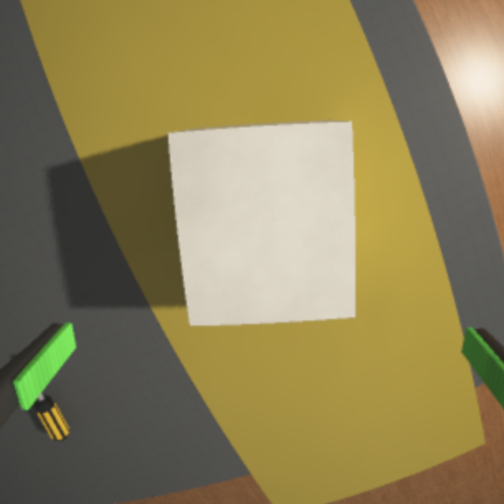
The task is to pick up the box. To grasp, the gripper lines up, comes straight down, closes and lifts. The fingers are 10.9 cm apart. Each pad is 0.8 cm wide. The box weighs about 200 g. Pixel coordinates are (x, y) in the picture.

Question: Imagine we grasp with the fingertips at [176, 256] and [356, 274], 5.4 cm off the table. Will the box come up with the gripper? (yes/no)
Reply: yes
